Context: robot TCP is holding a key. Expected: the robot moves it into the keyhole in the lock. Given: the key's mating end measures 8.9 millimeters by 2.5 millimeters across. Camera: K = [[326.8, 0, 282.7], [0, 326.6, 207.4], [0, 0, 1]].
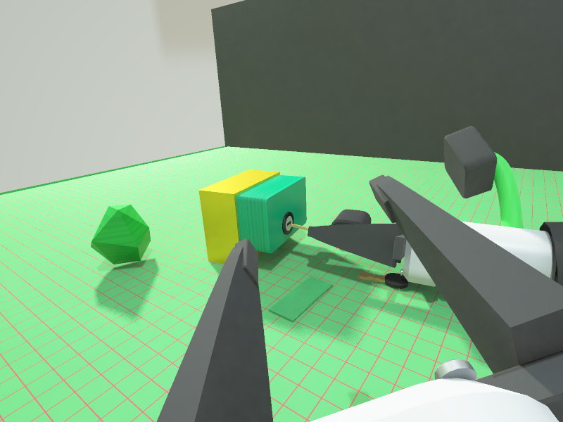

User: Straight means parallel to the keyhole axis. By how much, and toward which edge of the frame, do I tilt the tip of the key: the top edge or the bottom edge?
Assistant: 4° toward the bottom edge
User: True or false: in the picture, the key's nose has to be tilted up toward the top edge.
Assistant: False
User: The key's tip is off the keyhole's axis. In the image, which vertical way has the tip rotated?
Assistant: Up
